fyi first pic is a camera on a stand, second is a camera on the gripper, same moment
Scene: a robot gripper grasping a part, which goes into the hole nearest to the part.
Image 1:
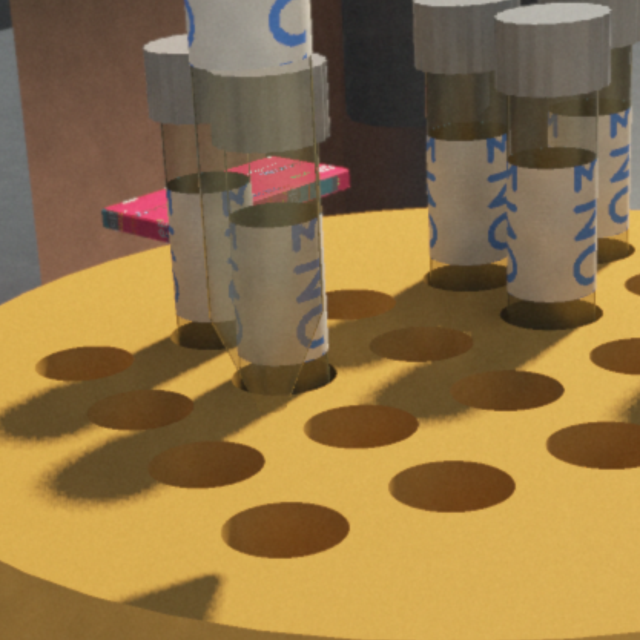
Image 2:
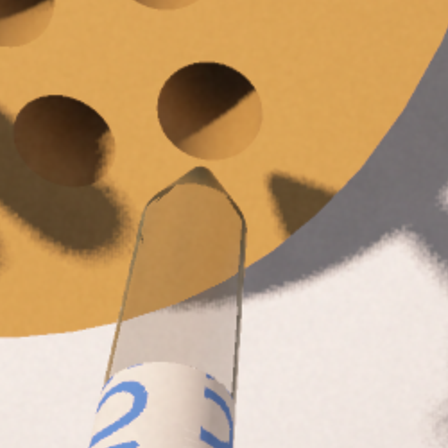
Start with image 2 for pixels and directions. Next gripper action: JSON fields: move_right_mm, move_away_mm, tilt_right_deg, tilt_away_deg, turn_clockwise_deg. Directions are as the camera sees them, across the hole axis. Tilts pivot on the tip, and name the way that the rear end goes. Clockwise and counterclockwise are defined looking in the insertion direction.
{"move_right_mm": -0.1, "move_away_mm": -0.7, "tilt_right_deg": 0, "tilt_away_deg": 0, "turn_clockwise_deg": 0}
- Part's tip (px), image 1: (272, 407)
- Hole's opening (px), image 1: (284, 529)
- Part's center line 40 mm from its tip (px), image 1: (252, 94)
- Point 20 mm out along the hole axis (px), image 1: (276, 387)
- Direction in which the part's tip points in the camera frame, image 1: [0.10, 0.92, 0.38]
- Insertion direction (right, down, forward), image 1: [0.10, 0.92, 0.38]
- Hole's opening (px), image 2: (209, 113)
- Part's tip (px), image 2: (201, 177)
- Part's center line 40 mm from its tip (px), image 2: (172, 378)
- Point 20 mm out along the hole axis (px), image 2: (199, 183)
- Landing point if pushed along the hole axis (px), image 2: (209, 117)
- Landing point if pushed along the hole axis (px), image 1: (279, 530)
